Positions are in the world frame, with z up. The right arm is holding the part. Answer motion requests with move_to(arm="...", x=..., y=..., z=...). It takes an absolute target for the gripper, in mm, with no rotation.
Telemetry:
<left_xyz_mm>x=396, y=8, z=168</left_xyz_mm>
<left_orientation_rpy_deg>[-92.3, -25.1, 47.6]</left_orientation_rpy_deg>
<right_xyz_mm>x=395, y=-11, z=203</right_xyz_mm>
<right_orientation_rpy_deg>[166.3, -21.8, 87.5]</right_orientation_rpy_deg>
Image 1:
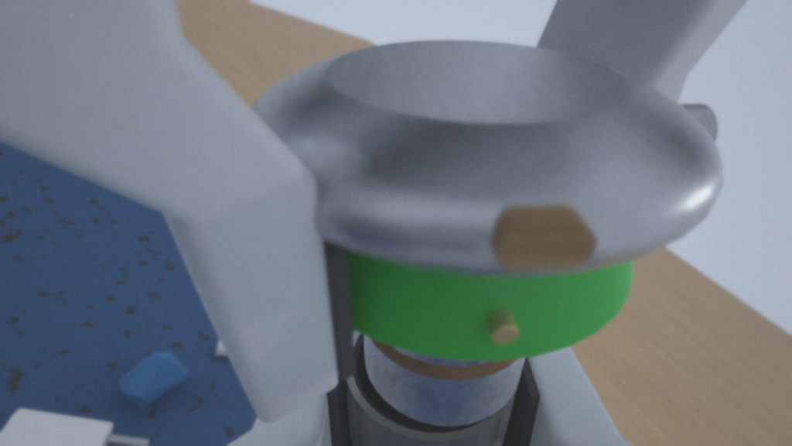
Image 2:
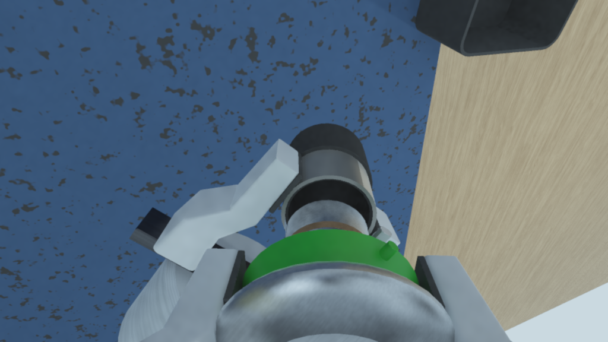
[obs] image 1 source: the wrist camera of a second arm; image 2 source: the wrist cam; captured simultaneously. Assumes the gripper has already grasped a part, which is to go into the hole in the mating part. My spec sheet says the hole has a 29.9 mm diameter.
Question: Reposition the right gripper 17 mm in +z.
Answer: move_to(arm="right", x=395, y=-11, z=220)

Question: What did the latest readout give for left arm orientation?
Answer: [-92.3, -25.1, 47.6]
